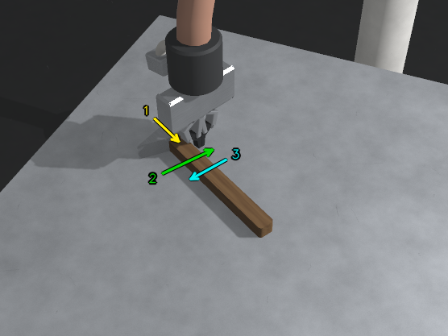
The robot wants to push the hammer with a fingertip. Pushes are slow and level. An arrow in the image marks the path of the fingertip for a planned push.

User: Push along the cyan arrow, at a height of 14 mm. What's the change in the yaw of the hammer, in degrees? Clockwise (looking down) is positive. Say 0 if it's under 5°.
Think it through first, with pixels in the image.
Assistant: The push goes from (226, 159) to (190, 179).
In the image, it goes mostly left.
The center of mass is at (177, 140).
The push's line passes below the center of mass.
Pushing left, below the center of mass, turns it clockwise.
Answer: 28
